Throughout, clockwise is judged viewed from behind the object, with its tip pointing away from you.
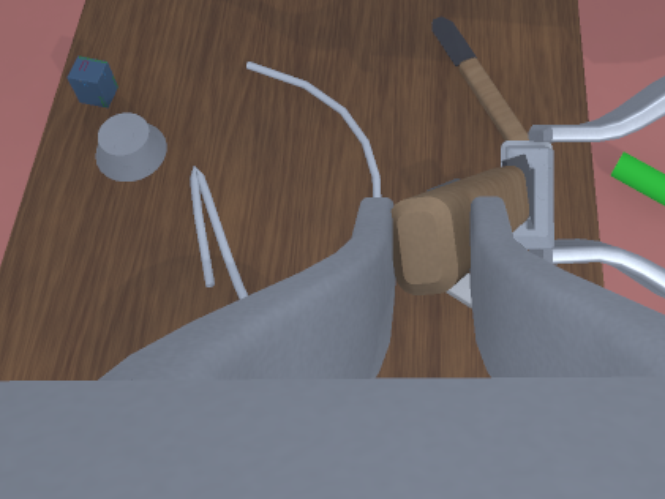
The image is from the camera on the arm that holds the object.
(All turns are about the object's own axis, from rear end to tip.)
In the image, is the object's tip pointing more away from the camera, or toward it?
Away
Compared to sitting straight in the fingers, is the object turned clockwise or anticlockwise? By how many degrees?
7.3° anticlockwise
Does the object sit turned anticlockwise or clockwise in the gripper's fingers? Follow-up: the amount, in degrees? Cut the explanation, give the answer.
7.3° anticlockwise
